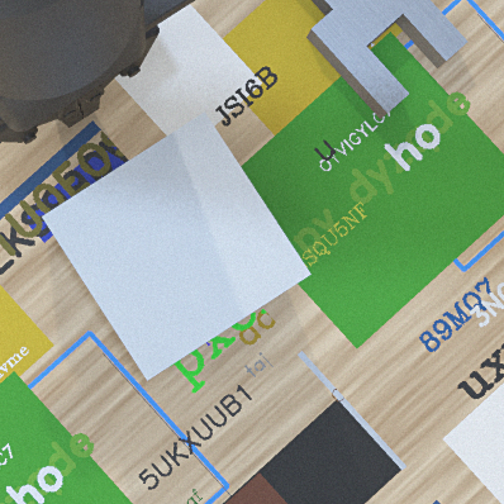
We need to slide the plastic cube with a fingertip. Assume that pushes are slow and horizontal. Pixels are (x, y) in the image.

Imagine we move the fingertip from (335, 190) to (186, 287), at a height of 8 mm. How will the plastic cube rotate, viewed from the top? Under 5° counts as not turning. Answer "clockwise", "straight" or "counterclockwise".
clockwise
